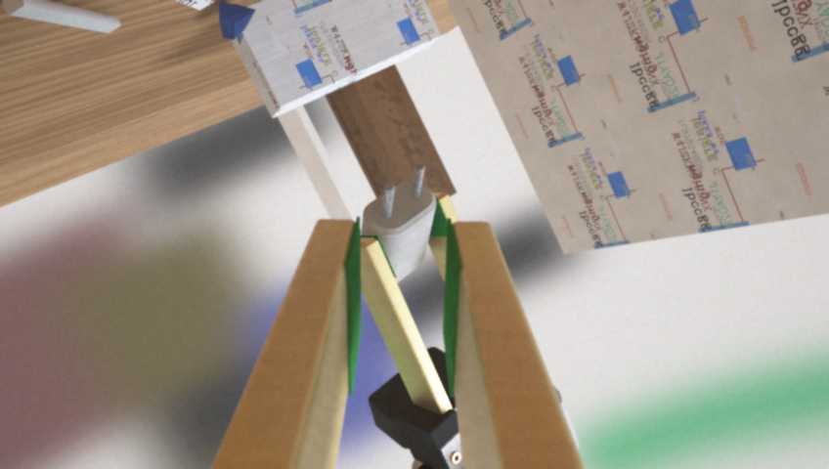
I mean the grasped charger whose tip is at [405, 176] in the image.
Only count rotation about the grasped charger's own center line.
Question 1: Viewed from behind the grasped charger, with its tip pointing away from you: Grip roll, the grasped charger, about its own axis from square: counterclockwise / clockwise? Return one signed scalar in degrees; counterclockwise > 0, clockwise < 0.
-3

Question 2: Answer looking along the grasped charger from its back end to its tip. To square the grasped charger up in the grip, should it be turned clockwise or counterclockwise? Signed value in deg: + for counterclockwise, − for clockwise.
3

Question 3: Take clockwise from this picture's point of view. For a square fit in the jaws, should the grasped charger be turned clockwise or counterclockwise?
clockwise

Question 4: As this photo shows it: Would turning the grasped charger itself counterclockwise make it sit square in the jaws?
no
